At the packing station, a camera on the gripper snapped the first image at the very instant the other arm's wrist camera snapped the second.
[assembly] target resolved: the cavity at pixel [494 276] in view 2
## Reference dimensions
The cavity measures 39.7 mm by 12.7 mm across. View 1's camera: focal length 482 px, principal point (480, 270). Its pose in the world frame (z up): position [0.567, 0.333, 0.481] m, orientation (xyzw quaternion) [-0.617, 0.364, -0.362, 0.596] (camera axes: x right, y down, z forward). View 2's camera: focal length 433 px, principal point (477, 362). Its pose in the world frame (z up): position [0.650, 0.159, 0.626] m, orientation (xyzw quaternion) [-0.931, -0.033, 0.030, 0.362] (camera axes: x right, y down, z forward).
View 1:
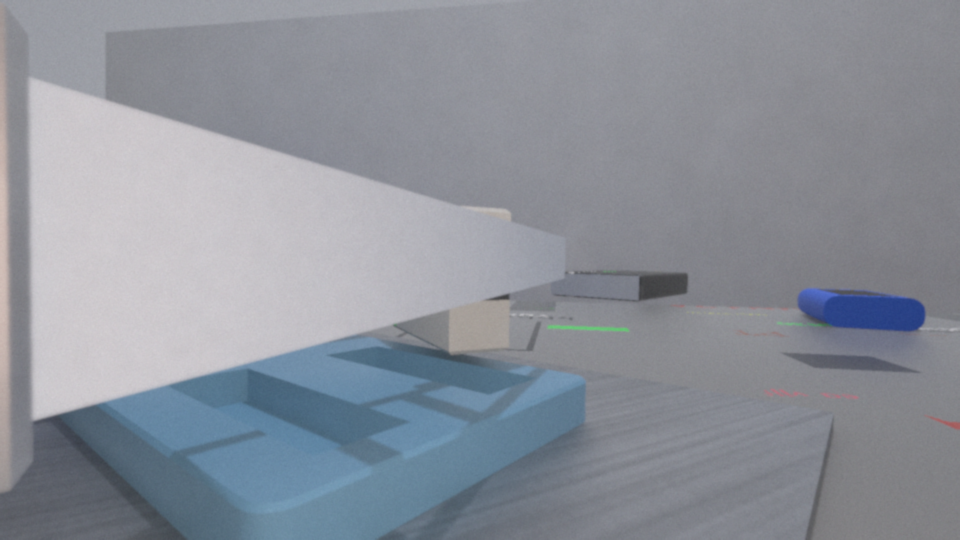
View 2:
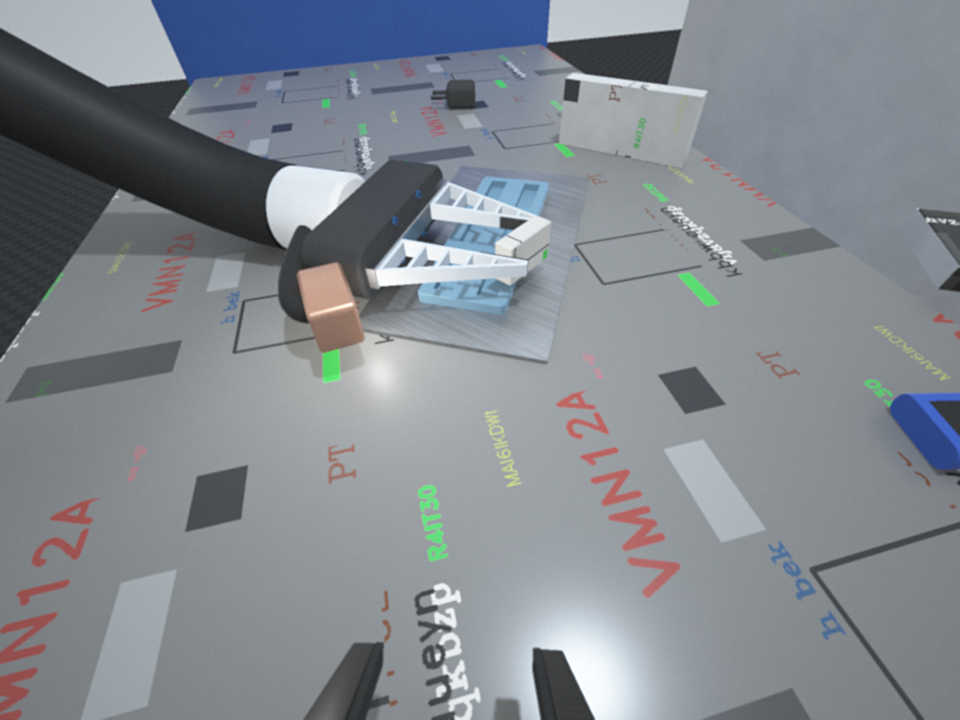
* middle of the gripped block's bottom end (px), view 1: (440, 336)
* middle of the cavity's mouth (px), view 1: (421, 365)
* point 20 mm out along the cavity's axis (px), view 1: (422, 251)
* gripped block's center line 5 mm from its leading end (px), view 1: (441, 313)
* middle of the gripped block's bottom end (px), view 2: (522, 268)
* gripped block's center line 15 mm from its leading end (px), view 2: (523, 247)
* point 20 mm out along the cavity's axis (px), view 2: (494, 249)
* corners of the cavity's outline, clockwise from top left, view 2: (492, 257), (511, 260), (496, 298), (476, 294)
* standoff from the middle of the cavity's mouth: 2.0 mm
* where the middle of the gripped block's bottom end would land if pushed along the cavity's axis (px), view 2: (521, 270)
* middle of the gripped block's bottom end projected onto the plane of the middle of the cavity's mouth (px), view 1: (440, 346)

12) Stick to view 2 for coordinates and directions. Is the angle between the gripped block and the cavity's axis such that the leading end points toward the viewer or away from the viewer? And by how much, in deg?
0 deg

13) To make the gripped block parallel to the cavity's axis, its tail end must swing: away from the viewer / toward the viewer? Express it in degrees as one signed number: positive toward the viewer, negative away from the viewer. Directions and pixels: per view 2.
0

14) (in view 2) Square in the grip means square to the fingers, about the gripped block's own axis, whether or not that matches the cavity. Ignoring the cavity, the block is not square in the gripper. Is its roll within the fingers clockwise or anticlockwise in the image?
Clockwise

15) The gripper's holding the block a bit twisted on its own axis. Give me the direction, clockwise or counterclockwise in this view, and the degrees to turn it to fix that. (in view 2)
Counterclockwise, 23°

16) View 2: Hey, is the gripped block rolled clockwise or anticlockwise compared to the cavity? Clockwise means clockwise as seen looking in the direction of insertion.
clockwise

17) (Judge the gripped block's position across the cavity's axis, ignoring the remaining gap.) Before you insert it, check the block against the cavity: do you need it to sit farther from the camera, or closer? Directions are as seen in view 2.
Closer

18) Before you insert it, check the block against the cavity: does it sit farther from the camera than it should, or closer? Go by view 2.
Farther
